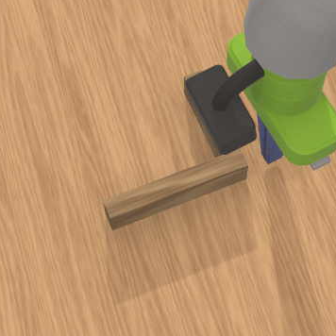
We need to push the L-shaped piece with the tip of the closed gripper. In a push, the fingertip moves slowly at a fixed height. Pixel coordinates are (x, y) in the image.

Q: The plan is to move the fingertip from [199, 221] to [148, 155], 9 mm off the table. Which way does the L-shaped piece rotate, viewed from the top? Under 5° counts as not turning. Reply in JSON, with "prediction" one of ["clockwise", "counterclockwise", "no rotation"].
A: {"prediction": "clockwise"}
